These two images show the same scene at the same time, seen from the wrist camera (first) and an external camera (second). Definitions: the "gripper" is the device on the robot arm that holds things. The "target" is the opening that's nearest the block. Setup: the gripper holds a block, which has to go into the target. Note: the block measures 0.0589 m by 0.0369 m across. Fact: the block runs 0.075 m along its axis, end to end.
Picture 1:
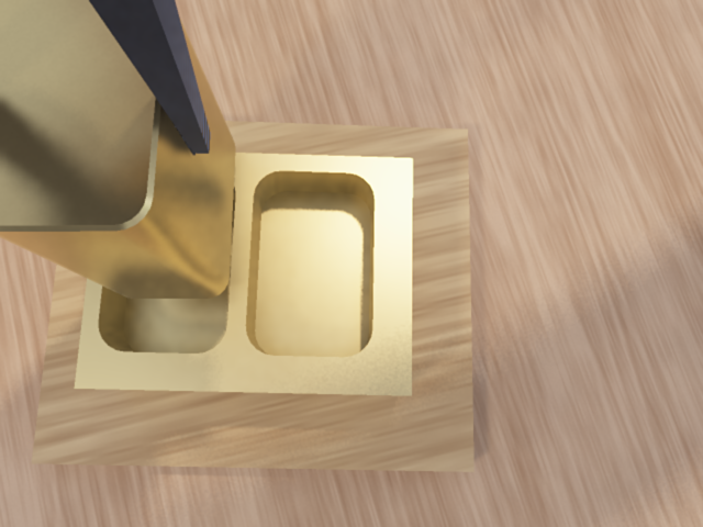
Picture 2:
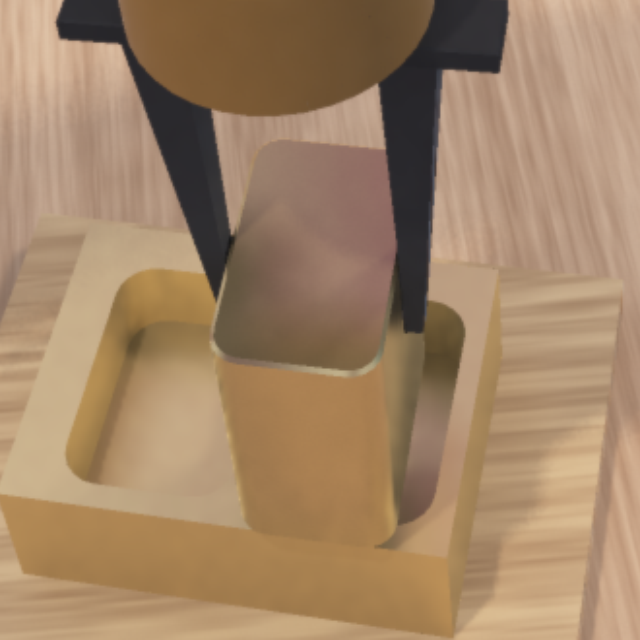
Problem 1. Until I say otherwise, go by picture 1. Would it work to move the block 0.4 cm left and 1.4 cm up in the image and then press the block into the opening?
No. That move goes the wrong way. Tilt the block's back end 3 degrees down in the image, pivoting on its leading end. Move the block 0.4 cm left and 1.4 cm down in the image. Then slide it straight in.
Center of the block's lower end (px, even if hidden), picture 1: [177, 212]
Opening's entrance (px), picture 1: [168, 256]
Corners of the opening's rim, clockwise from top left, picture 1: [115, 165], [237, 169], [225, 354], [95, 351]
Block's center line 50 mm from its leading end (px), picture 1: [118, 145]
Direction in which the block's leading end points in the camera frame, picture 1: [-0.01, 0.24, 0.97]
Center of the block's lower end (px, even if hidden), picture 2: [335, 430]
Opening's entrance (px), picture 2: [364, 402]
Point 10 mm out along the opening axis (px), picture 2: [361, 378]
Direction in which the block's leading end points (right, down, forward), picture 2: [0.07, 0.69, 0.72]
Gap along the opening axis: 0.8 cm
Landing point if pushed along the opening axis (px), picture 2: [337, 448]
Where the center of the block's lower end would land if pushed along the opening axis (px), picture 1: [183, 218]
